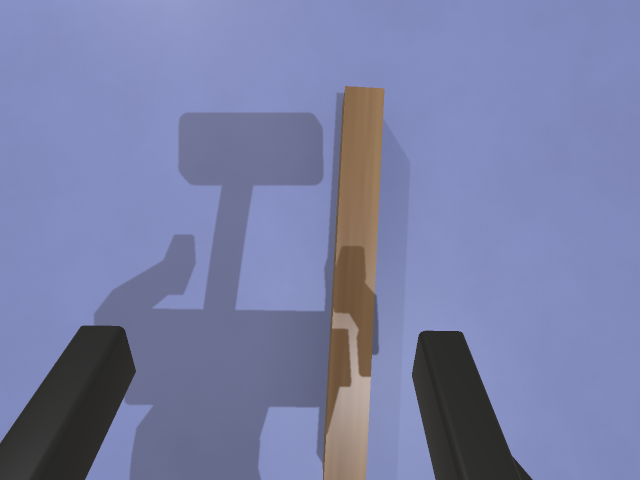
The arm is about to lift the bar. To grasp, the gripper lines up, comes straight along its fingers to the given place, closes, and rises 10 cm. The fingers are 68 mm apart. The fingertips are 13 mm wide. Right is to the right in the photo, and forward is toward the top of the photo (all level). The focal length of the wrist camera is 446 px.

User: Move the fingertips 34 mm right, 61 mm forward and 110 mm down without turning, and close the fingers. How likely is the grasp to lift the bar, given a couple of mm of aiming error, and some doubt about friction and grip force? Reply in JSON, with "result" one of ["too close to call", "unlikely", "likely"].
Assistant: {"result": "likely"}

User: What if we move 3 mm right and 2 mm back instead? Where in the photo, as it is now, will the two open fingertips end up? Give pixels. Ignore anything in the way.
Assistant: (144, 359) and (428, 363)

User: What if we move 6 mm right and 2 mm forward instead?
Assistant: (157, 343) and (440, 347)

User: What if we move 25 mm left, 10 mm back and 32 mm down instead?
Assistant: (93, 364) and (313, 367)

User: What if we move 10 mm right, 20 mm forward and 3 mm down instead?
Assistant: (176, 268) and (449, 272)

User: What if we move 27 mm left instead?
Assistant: (19, 350) and (303, 354)

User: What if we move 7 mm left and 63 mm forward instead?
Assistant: (109, 96) and (380, 101)

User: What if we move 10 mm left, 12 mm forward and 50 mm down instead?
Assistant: (161, 290) and (353, 293)

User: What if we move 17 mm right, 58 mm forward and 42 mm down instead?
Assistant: (235, 157) and (432, 161)
